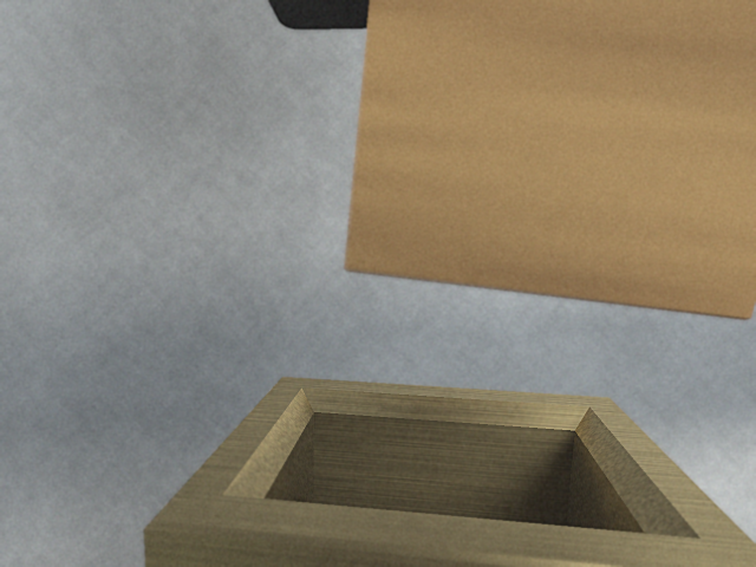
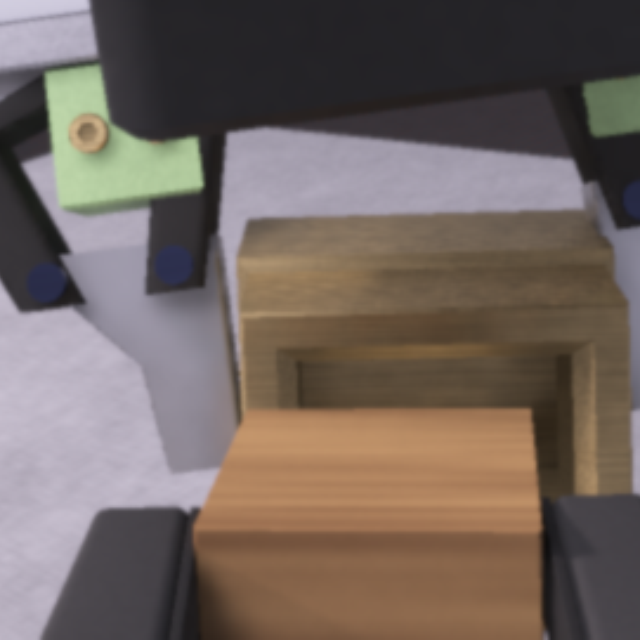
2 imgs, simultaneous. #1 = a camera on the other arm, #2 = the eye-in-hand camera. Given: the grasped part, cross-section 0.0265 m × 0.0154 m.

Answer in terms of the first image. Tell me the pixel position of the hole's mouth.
[444, 441]
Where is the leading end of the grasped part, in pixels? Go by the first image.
[517, 279]
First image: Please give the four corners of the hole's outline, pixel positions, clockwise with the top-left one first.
[314, 395], [576, 412], [654, 516], [259, 482]
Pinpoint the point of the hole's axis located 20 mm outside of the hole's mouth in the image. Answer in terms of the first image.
[455, 222]
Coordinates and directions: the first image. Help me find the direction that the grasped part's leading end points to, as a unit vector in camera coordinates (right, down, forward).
[-0.11, 0.98, 0.17]
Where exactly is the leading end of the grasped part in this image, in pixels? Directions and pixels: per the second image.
[390, 488]
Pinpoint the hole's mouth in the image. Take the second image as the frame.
[437, 447]
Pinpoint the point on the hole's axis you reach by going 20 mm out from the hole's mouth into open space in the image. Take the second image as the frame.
[449, 523]
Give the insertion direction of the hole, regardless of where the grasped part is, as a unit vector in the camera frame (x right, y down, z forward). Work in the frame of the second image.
[0.02, -0.07, 1.00]
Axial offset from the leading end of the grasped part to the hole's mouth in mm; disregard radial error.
15.5 mm
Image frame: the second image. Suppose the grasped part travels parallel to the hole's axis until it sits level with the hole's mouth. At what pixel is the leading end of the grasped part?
[386, 432]
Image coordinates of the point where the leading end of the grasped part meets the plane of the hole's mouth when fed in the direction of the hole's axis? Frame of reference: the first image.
[505, 455]
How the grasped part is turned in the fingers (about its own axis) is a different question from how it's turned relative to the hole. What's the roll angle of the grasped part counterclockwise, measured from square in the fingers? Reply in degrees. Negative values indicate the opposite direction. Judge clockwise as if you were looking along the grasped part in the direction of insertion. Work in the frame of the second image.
0
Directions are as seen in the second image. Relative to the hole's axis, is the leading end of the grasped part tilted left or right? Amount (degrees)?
5° right
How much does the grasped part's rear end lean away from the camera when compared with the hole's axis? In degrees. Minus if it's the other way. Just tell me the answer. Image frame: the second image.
-1
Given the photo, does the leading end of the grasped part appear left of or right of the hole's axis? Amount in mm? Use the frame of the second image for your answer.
5.1 mm left
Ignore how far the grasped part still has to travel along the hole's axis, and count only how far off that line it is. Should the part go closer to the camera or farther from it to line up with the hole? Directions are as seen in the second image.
Farther
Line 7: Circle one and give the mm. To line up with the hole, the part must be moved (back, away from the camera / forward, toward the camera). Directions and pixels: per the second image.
Back, away from the camera, 2.1 mm
